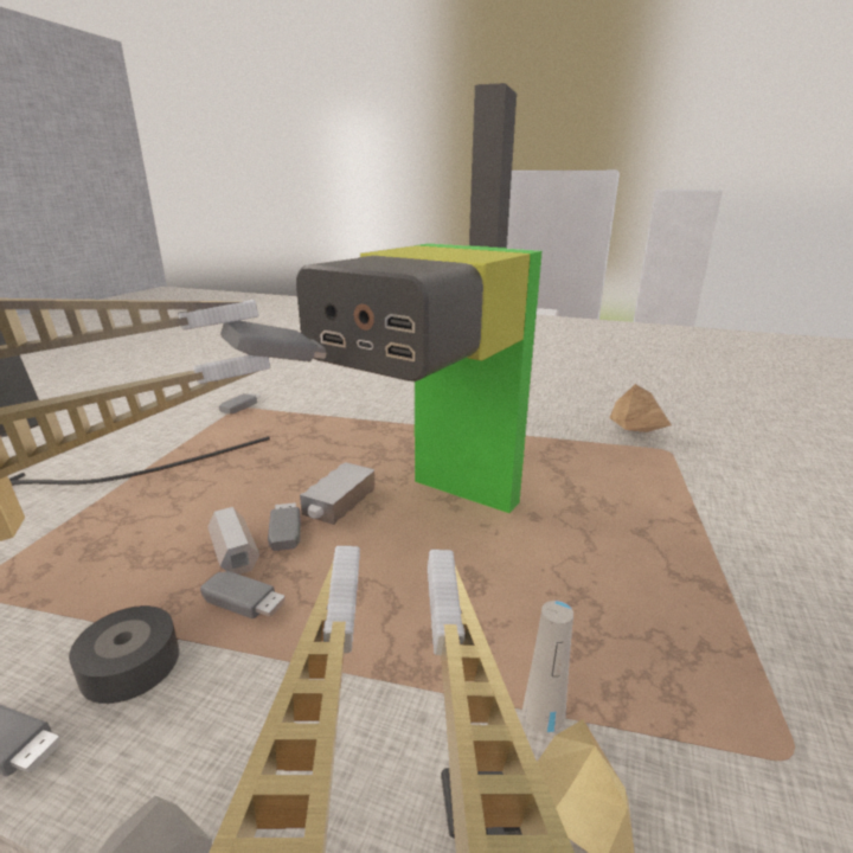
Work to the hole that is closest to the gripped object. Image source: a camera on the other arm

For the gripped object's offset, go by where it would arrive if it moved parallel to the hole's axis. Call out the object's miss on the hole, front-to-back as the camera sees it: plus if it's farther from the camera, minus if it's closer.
-1.8 mm
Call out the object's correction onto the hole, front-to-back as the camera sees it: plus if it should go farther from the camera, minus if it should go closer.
+1.8 mm
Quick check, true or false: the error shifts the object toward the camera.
True
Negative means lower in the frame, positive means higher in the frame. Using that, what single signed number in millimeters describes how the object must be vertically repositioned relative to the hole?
+2.5 mm
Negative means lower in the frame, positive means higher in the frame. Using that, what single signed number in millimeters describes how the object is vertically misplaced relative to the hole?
-2.5 mm
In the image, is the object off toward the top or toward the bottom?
Bottom
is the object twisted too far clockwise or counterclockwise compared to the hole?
clockwise
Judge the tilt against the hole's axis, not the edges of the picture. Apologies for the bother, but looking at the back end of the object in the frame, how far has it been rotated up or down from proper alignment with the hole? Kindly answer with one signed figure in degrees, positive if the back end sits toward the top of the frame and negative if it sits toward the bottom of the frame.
+20.0°
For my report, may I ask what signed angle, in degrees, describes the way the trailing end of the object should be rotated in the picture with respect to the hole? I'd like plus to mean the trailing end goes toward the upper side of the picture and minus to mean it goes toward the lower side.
-20.0°
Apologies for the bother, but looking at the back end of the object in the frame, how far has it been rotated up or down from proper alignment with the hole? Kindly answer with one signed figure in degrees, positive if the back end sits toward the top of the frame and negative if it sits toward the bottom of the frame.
+20.0°
